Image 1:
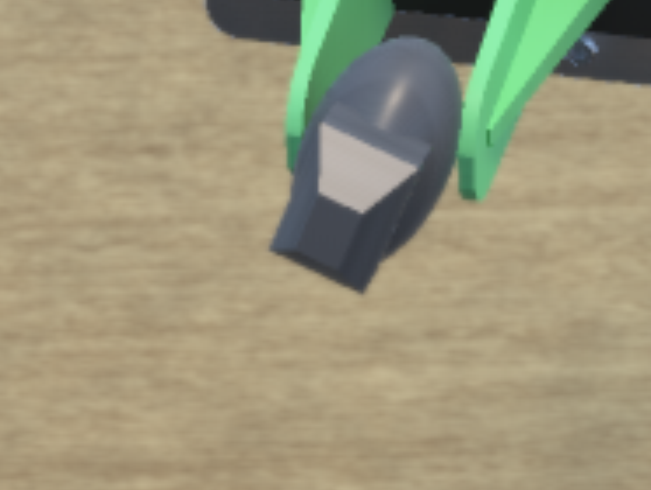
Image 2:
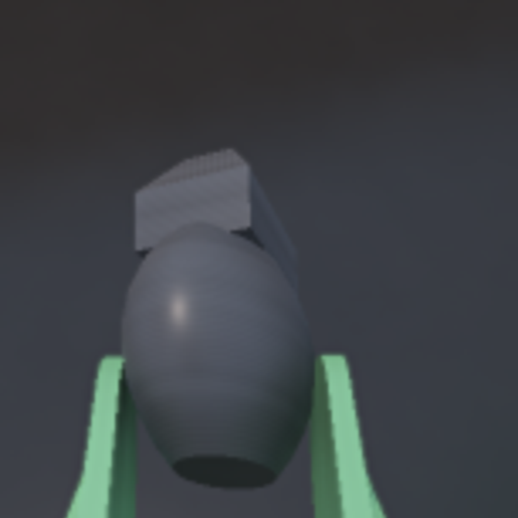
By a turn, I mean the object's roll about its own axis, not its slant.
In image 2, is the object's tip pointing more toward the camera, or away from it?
away
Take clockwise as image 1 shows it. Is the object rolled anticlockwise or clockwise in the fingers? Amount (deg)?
20° clockwise
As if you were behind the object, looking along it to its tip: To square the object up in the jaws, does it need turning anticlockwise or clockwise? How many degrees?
20° clockwise
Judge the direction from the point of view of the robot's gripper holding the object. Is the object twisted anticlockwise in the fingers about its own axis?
yes
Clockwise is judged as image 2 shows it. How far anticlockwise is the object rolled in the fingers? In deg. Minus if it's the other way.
20
